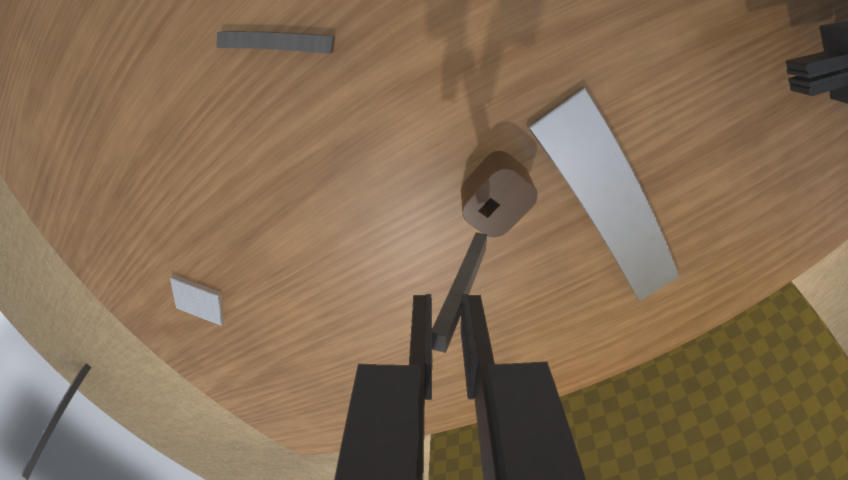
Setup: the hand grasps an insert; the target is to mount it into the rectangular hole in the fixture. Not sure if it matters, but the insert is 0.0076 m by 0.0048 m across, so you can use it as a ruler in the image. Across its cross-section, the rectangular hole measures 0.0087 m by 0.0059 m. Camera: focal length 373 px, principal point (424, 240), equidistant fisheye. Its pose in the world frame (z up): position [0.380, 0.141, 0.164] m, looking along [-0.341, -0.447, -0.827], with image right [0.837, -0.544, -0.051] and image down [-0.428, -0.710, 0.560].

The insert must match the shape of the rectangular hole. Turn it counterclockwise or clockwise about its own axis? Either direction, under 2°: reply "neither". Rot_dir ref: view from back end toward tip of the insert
clockwise
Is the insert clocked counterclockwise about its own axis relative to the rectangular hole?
yes
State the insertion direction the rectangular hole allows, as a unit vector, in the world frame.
[0.00, 0.00, -1.00]
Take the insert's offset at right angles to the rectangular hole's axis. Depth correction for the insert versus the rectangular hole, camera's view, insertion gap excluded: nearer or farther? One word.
nearer
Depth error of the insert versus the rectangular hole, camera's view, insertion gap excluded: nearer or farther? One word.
farther
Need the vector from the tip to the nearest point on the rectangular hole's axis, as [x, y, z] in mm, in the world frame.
[6.9, 2.3, 0.0]
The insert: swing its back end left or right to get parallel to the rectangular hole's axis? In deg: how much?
16° right
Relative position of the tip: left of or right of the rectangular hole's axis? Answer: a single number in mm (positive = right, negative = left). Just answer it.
-6
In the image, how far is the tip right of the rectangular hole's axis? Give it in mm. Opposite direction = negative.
-6
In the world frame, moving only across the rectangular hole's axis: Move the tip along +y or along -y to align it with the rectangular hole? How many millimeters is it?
2 mm +y
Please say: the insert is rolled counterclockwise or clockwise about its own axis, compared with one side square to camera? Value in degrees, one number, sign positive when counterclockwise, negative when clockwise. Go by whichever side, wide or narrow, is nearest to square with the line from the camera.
14
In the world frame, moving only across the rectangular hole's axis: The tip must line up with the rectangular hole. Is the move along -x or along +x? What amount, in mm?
7 mm +x
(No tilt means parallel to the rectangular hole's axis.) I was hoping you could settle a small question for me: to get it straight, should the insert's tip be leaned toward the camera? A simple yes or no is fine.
Yes
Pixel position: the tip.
(481, 240)
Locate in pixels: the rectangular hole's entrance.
(489, 208)
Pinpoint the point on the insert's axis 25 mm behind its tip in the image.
(466, 277)
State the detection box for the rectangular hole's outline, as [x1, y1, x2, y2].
[477, 197, 500, 218]
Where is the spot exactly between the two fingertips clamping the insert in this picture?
(446, 311)
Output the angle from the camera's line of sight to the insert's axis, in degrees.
34
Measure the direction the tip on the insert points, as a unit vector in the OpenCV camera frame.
[0.33, -0.51, 0.79]
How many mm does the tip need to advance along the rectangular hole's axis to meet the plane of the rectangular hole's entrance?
17 mm
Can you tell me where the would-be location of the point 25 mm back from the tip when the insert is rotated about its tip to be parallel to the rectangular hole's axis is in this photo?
(486, 280)
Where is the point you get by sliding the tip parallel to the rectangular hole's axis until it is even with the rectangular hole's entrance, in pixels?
(478, 218)
